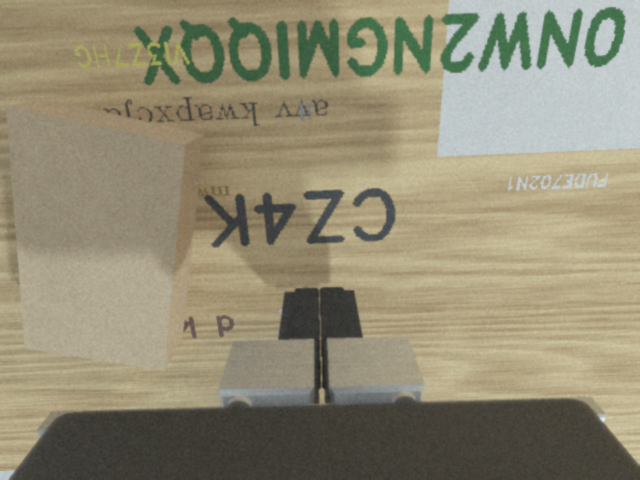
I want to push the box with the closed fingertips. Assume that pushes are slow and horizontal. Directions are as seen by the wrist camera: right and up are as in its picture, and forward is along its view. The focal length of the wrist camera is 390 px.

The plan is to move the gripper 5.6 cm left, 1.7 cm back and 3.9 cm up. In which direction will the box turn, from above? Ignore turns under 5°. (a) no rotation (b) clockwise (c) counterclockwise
c

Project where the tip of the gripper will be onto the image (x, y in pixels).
(139, 194)
